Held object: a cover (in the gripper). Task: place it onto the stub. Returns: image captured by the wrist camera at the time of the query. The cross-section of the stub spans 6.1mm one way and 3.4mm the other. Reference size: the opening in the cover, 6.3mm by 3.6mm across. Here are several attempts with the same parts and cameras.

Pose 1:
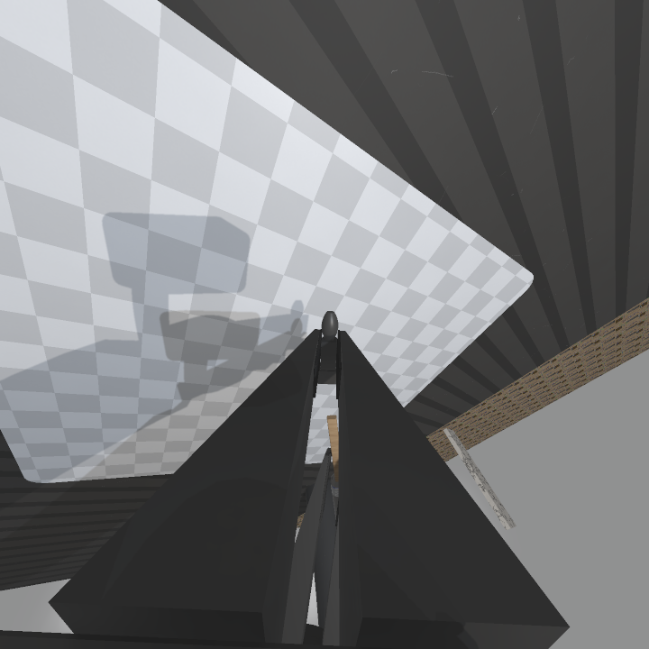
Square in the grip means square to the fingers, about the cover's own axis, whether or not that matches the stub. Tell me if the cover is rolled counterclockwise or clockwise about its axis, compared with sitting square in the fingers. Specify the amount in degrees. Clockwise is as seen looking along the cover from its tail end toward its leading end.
0°
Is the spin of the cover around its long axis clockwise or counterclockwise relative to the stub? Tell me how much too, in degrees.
0°
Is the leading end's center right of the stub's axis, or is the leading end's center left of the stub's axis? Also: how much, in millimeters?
0 mm
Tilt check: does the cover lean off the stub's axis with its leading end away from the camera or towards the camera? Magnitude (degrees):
away, 1°
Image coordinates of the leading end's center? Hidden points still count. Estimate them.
x=327, y=379

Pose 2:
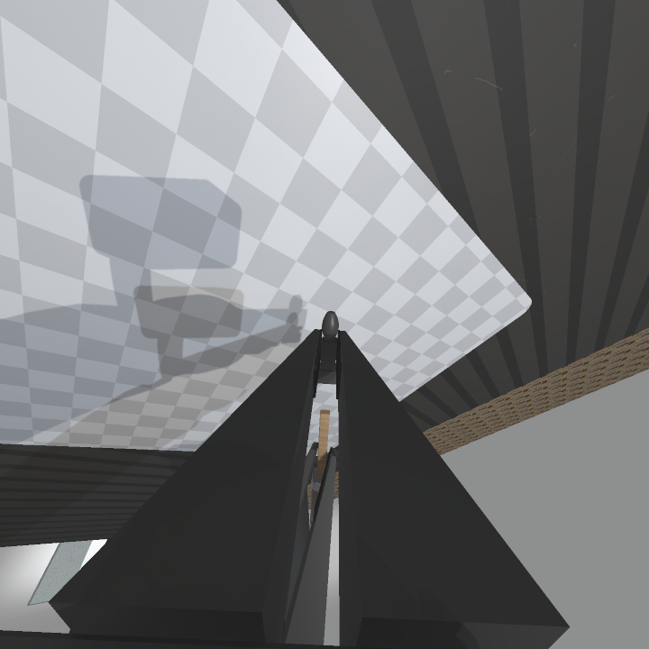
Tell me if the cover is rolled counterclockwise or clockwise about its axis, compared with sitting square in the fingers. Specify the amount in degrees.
0°
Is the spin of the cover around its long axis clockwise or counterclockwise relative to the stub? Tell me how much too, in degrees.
0°
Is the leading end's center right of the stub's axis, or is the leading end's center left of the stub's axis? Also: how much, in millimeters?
0 mm
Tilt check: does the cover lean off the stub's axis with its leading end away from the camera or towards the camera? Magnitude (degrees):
0°
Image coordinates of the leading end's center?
x=327, y=379
